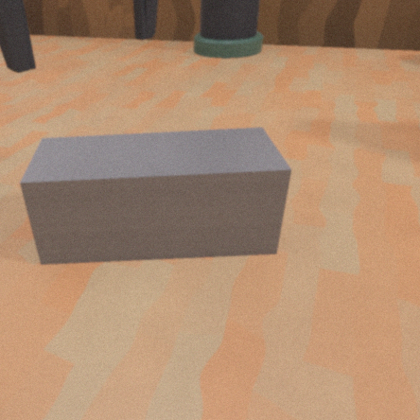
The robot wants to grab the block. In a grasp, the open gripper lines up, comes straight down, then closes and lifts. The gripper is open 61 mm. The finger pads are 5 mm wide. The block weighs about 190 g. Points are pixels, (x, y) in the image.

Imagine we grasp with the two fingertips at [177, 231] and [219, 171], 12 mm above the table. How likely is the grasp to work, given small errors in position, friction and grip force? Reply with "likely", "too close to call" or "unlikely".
unlikely
